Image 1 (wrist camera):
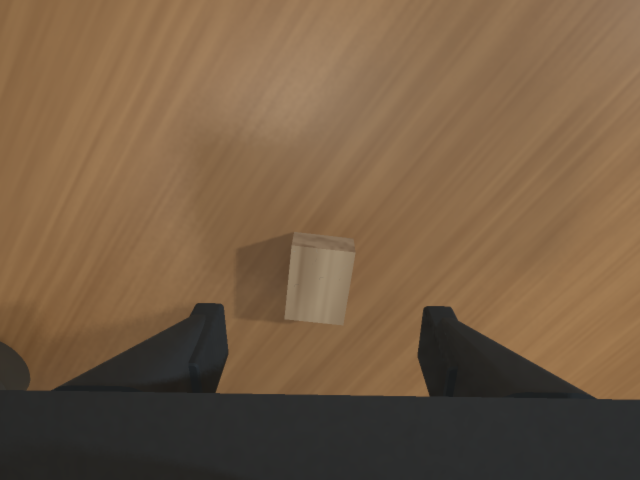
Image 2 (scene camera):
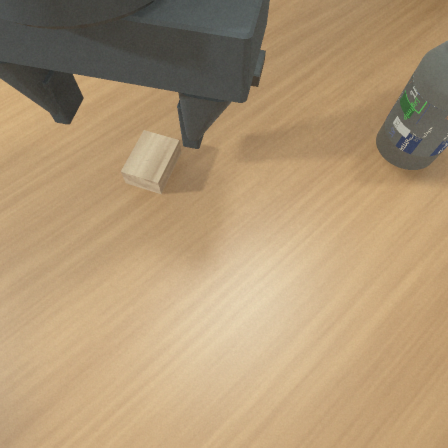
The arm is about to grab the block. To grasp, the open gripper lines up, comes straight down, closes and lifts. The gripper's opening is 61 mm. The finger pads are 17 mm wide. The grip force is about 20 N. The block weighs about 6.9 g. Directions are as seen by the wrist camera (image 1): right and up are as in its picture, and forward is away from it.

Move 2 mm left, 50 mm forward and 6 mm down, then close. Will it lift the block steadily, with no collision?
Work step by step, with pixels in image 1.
Open fingertips: [248, 317] and [387, 319]
Their height above the table: 6 mm
Way in: clear.
The fingers overlap it by 7 mm from their tips.
Width at the pads: 24 mm
Once gripped, the pads press on it head-on.
Weight: about 6.9 g
Center of mass: [318, 278], 15 mm horizontally from the middle of where it's gripped
The pads can hold that.
Answer: Yes.

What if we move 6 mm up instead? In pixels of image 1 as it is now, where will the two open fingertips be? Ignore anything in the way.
[226, 311] and [419, 313]

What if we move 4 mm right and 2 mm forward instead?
[241, 329] and [431, 332]

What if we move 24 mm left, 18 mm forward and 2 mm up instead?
[172, 314] and [341, 316]

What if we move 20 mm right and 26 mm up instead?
[290, 247] and [483, 249]

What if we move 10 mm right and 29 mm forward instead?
[269, 313] and [426, 315]

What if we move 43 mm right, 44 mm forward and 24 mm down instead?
[352, 364] and [497, 366]
